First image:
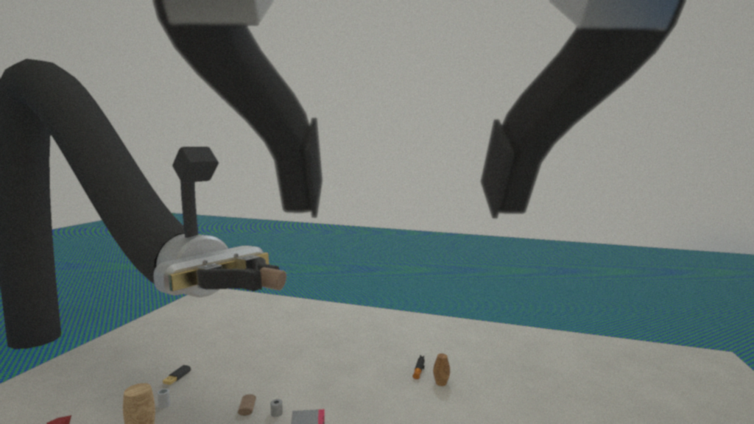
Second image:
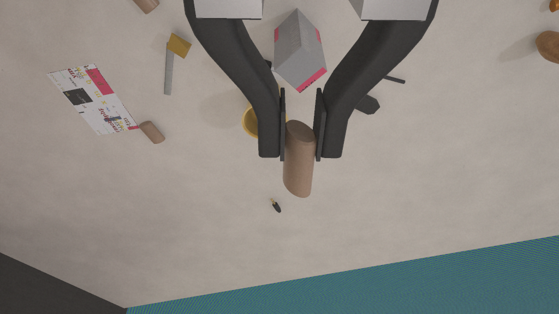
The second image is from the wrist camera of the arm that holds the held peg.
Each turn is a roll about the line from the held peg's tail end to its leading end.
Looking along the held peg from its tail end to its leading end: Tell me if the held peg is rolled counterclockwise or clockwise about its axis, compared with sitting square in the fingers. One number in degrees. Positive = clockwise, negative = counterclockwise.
-27
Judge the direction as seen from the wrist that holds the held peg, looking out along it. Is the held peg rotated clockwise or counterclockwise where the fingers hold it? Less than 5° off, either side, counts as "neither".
Counterclockwise
